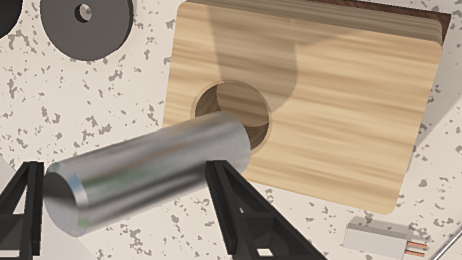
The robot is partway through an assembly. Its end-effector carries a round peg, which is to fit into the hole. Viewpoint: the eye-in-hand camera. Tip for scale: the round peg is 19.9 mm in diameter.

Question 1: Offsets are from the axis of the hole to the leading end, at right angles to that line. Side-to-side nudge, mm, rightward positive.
-3.6 mm
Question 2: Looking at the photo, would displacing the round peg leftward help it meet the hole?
Yes
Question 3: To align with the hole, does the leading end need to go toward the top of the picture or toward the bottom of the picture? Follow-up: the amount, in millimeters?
1.5 mm up
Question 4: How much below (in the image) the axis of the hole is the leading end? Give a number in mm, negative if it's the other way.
1.5
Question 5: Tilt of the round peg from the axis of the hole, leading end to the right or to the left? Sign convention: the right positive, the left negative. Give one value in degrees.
28.3
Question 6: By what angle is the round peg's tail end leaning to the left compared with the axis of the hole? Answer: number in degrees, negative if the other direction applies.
28.3
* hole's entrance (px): (230, 120)
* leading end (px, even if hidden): (229, 142)
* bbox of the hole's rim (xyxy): [193, 83, 268, 155]
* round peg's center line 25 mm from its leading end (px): (166, 164)
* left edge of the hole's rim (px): (193, 114)
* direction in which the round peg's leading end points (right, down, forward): [0.81, -0.26, 0.52]
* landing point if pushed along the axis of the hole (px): (240, 126)
